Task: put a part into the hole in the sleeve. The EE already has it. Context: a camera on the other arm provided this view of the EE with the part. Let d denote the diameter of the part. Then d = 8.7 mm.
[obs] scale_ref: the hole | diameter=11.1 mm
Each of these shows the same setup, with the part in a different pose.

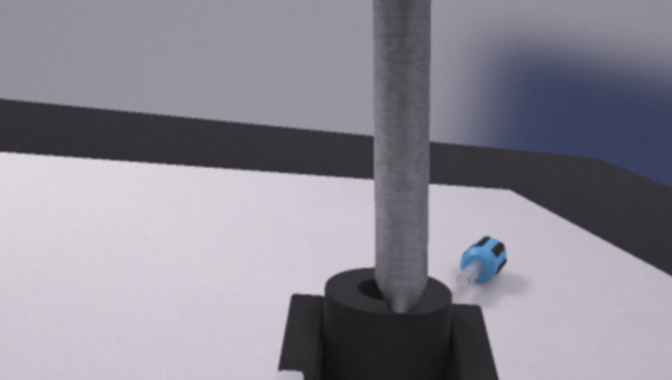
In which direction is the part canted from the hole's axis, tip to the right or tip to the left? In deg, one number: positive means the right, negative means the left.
3
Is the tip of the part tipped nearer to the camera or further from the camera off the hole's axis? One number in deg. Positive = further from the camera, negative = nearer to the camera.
4
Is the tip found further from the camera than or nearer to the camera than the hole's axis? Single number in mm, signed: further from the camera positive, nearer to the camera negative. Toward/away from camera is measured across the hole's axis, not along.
-10.7
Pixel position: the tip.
(401, 306)

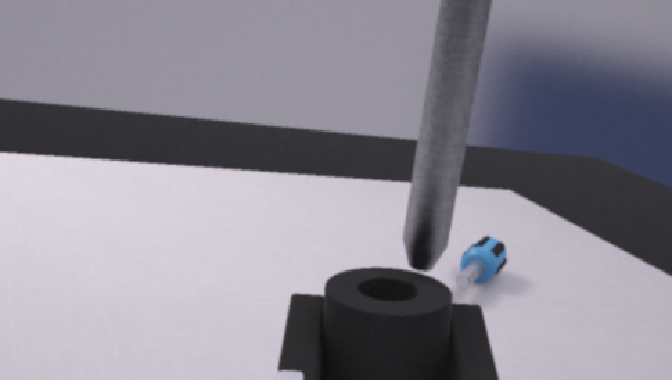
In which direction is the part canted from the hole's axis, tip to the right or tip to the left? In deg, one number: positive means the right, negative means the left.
-5
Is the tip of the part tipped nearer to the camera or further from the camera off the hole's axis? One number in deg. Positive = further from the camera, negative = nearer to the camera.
6
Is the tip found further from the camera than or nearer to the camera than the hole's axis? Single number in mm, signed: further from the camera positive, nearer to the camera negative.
11.5
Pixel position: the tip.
(420, 265)

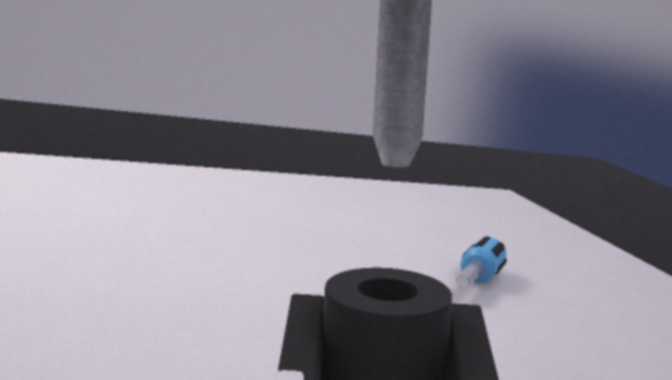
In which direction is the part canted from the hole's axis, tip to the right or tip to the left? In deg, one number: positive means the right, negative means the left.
0
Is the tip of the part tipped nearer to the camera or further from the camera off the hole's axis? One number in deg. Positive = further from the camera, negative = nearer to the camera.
0
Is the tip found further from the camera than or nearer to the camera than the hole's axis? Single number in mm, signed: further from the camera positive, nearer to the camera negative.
0.0
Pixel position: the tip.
(395, 164)

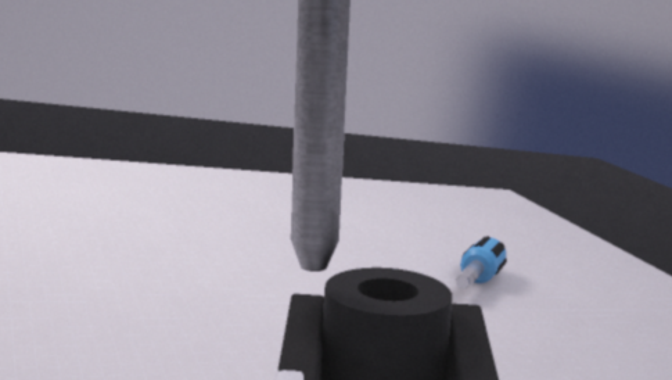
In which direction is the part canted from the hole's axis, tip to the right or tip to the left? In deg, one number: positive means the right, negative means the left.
0
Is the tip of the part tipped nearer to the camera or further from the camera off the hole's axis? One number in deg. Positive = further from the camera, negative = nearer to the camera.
0
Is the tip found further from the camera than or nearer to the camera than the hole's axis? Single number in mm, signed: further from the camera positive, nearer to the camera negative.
-1.8
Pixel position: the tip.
(313, 267)

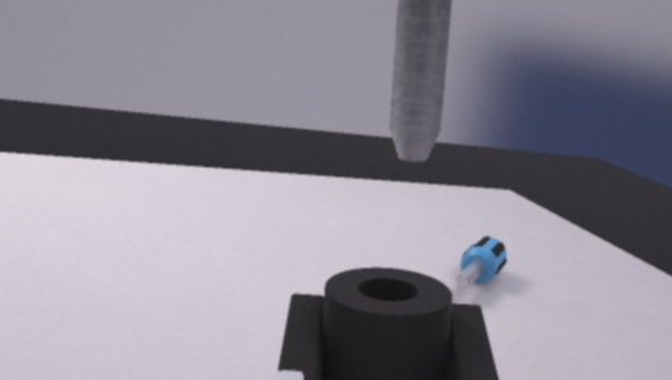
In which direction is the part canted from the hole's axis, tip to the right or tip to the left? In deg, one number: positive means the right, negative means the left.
-1
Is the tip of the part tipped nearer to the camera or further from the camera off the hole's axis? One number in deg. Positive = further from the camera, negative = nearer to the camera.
4
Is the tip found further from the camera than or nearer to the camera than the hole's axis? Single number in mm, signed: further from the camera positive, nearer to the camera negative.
-1.7
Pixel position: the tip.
(412, 157)

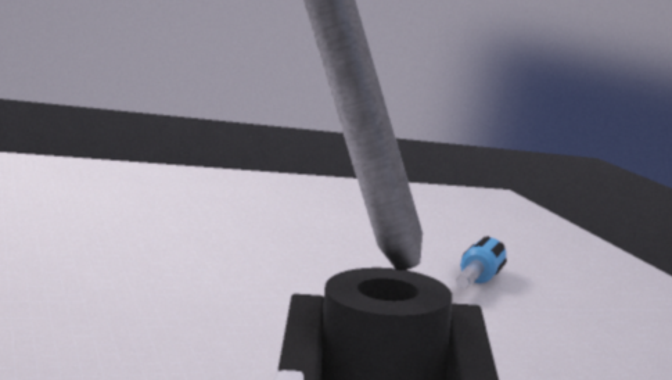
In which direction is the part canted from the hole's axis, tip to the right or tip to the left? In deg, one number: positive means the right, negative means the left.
19
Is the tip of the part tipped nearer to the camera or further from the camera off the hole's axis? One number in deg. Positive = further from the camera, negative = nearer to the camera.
-1
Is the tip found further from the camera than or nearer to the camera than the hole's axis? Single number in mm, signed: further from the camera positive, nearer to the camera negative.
3.5
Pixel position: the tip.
(407, 265)

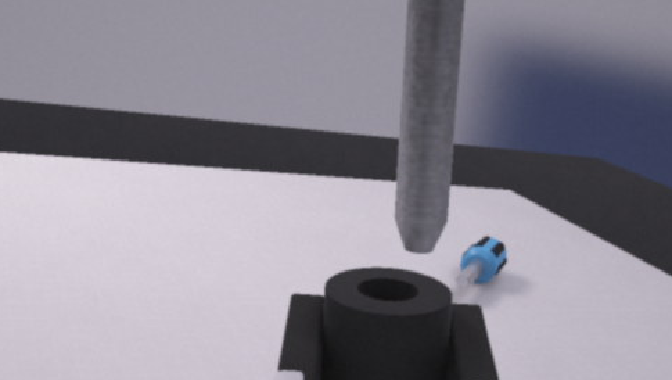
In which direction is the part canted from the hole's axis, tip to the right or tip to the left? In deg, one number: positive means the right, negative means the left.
0
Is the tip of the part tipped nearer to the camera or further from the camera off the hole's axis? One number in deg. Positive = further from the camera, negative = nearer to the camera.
0
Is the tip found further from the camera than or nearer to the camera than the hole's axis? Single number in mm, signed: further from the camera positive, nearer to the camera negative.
-9.0
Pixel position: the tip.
(418, 249)

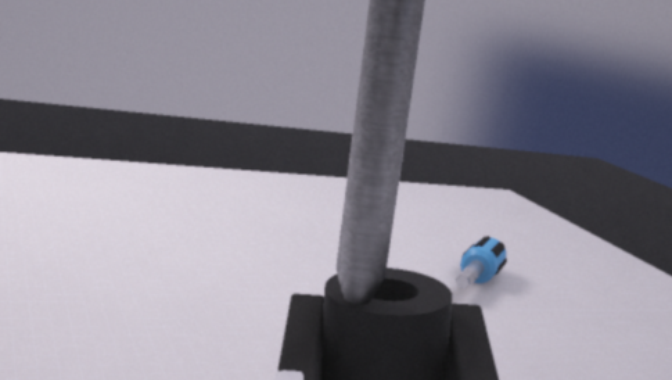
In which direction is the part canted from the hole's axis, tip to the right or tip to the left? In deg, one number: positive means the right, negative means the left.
-4
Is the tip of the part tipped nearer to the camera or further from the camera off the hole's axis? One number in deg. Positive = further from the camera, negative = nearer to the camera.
1
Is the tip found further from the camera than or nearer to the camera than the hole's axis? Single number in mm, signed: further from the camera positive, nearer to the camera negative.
-6.3
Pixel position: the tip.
(357, 298)
